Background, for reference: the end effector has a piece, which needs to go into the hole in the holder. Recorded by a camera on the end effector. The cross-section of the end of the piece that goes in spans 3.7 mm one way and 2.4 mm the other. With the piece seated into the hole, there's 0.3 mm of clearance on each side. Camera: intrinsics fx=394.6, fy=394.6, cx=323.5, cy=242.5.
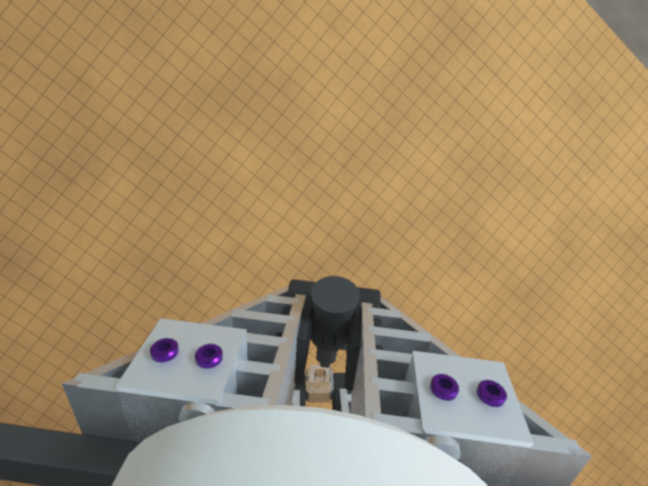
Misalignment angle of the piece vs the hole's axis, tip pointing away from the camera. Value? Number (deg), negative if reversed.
2
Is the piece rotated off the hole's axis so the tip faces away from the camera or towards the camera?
Away
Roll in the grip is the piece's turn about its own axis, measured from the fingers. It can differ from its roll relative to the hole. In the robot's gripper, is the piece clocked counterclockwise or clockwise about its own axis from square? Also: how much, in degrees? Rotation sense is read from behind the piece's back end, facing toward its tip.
0°
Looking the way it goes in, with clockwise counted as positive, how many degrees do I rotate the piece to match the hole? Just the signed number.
-9
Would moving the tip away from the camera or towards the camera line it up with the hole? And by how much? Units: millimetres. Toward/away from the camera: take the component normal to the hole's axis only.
1.3 mm towards
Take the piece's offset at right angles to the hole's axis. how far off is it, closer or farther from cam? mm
farther, 1.3 mm
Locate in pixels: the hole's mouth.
(320, 373)
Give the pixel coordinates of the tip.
(324, 364)
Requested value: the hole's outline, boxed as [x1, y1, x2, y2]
[314, 368, 325, 377]
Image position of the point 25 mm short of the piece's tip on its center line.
(328, 339)
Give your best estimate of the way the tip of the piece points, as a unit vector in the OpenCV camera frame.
[-0.04, 0.55, 0.83]
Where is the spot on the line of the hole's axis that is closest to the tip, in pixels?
(320, 367)
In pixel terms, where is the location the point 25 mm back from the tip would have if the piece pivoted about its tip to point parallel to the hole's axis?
(328, 336)
